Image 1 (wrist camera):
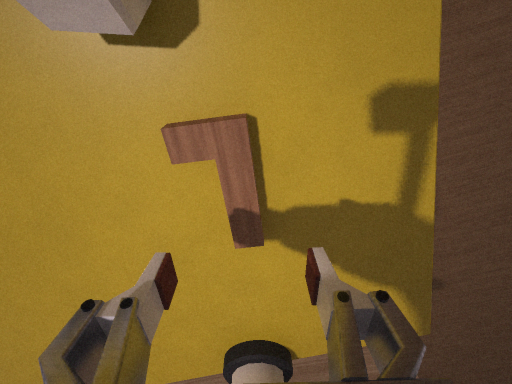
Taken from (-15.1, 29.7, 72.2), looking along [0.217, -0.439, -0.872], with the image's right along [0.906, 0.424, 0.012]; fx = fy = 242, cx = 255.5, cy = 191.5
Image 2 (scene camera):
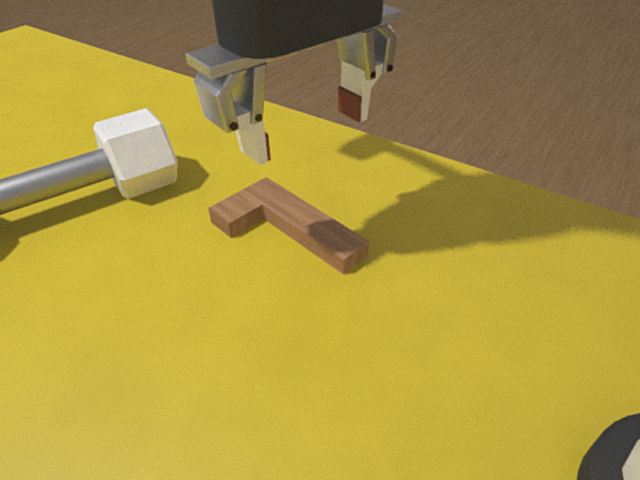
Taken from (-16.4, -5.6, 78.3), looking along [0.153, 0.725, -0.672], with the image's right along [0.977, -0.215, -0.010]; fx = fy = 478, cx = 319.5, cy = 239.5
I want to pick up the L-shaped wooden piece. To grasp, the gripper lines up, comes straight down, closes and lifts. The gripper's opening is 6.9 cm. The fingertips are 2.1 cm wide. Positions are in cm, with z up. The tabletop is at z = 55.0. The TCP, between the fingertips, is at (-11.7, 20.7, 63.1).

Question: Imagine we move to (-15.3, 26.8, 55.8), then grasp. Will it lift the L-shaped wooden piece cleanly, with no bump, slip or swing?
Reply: No

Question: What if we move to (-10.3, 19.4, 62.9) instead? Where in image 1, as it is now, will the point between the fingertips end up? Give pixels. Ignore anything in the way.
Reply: (253, 285)

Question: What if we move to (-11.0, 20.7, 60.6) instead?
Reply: (251, 238)

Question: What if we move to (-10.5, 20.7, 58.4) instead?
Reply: (258, 220)
